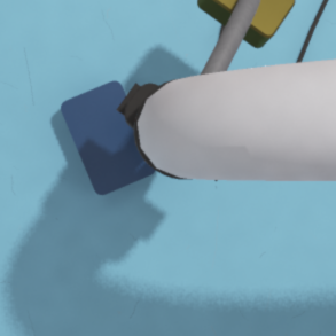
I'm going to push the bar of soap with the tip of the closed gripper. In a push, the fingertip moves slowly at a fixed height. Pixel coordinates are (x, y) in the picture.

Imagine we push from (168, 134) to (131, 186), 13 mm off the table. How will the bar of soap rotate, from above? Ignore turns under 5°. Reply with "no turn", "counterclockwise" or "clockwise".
clockwise
